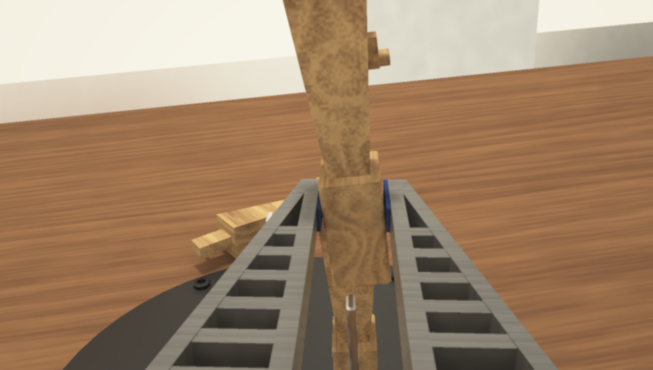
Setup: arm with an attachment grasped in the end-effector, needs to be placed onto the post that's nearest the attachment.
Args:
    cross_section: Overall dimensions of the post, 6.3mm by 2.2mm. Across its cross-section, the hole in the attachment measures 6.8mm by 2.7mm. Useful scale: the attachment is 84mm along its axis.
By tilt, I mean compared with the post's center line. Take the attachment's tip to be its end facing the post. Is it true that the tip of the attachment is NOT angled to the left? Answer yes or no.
yes
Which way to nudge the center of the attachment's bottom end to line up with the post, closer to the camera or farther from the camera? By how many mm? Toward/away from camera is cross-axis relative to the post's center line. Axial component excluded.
0 mm
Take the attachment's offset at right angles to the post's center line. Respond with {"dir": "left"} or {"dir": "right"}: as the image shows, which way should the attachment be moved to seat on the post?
{"dir": "left"}
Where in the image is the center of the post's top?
(350,300)
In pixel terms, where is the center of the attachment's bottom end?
(361,265)
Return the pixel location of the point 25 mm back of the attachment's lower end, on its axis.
(348,163)
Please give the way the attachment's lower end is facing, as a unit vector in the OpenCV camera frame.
[0.13, 0.90, 0.41]
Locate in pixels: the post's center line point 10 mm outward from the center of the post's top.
(348,263)
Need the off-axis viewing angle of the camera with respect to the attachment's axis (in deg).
58
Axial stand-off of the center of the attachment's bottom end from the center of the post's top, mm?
10 mm
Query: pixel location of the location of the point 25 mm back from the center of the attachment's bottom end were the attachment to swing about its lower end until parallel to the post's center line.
(357,162)
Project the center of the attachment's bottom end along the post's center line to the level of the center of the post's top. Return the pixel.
(363,300)
